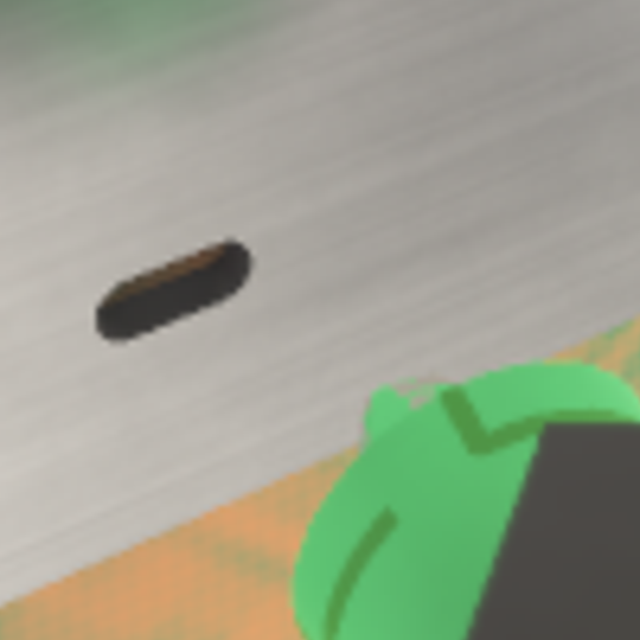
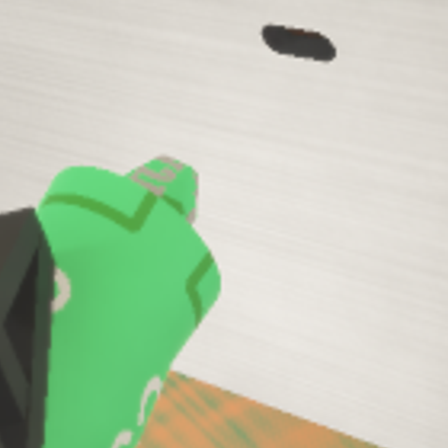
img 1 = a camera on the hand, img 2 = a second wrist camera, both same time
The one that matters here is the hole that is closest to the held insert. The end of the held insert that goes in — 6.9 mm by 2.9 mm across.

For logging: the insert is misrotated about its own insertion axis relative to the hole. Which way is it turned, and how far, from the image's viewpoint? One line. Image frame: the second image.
clockwise 13 degrees

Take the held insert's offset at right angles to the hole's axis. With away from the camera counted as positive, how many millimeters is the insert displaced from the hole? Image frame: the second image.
5.1 mm

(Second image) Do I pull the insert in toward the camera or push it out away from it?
Pull it in toward the camera, 5.1 mm.

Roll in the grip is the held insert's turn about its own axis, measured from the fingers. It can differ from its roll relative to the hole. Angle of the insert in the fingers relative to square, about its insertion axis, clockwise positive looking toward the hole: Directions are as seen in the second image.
+13°

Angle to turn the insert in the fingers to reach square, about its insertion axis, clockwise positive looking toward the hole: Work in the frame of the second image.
-13°

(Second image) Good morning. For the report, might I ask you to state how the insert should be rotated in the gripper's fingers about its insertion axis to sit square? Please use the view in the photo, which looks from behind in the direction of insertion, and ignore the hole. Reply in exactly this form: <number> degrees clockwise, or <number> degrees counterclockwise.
13 degrees counterclockwise

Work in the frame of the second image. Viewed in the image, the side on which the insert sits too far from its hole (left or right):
Left

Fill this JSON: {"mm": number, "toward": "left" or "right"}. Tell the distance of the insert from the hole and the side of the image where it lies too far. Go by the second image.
{"mm": 2.9, "toward": "left"}
